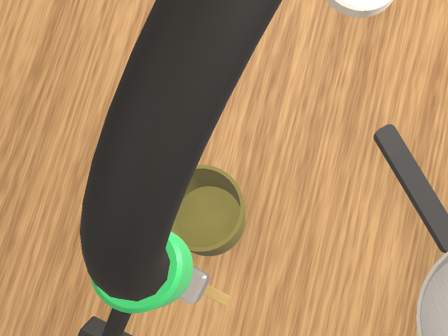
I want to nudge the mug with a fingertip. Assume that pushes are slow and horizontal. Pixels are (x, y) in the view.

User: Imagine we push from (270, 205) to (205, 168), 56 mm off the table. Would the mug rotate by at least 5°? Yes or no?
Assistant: Yes
